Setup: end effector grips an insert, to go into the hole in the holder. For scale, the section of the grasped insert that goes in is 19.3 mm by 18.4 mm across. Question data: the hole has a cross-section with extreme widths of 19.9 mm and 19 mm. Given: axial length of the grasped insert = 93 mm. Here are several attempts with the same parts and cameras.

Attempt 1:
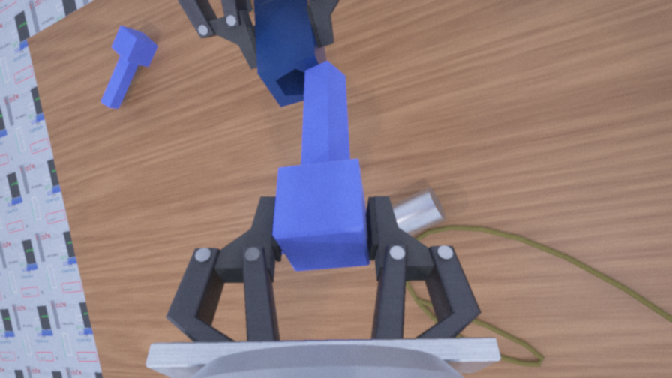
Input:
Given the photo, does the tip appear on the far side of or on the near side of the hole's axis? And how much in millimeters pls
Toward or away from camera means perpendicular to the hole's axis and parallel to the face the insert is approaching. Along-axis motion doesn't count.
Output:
Near side, 4.3 mm
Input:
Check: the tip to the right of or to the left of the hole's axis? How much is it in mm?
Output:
Right, 14.0 mm
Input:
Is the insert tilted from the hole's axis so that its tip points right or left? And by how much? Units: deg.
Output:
Right, 6°

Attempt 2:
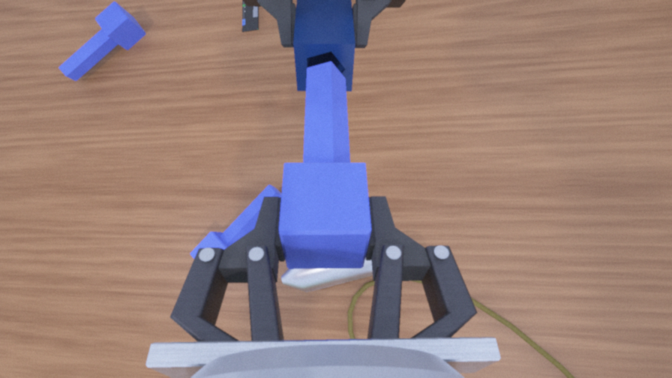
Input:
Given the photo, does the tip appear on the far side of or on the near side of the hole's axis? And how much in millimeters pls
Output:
0.0 mm
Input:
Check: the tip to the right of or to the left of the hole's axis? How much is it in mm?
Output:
0.0 mm
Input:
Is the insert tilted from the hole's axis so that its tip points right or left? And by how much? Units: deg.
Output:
0°
